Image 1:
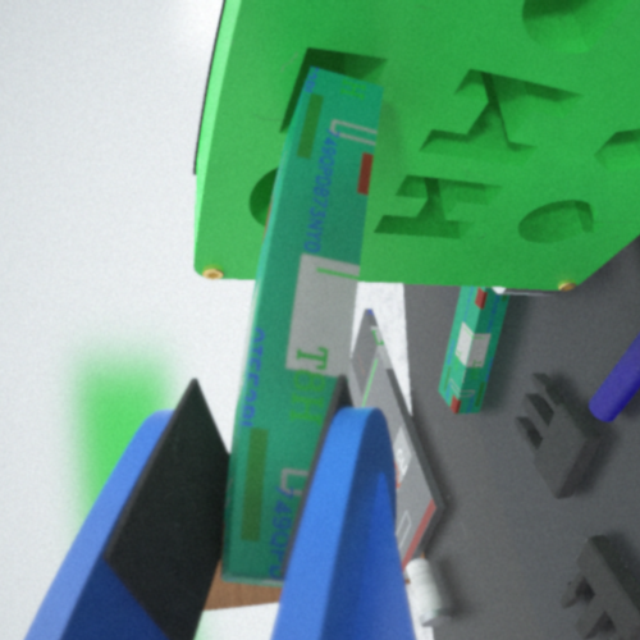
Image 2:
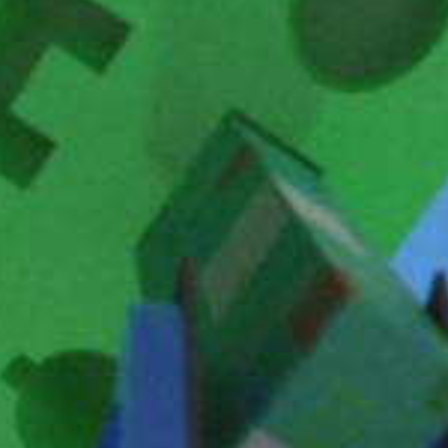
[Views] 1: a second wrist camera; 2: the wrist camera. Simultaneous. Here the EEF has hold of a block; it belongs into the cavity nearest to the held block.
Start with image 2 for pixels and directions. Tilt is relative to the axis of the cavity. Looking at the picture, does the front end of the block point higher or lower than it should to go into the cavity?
higher

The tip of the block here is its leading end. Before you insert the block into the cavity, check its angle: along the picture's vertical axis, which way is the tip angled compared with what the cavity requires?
Up

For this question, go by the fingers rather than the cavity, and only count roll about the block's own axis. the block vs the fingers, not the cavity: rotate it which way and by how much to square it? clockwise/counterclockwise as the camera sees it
counterclockwise, 29.8°

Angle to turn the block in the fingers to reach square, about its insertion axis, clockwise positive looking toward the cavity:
-29.8°

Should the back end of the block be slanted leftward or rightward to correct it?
It should be slanted leftward.

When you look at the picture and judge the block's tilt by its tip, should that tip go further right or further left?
The tip should go further right.
